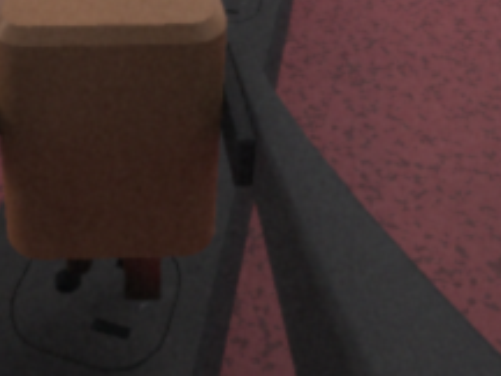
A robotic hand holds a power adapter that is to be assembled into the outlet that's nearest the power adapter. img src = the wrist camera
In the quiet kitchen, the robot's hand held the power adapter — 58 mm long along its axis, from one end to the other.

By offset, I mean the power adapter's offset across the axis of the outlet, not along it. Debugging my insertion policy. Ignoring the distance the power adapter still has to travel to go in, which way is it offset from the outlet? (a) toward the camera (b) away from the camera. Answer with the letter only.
a
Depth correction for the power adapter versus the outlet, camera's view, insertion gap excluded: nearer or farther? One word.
farther
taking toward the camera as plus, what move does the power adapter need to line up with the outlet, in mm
-1.3 mm
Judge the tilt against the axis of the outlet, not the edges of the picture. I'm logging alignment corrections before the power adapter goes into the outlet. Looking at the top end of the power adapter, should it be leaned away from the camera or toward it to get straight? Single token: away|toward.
away
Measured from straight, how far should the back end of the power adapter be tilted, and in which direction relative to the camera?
2°, away from the camera
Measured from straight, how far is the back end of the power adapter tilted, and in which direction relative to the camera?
2°, toward the camera
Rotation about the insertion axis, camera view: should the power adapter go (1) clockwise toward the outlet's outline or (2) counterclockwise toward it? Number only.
1
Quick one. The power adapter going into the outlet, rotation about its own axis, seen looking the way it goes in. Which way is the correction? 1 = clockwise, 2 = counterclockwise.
1
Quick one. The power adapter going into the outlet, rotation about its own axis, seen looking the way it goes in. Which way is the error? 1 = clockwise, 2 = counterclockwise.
2
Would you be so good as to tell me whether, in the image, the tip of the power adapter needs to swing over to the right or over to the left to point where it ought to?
It needs to swing 3° over to the right.
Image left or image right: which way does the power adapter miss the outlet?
Image right
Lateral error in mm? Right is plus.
3.1 mm
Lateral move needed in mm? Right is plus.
-3.1 mm
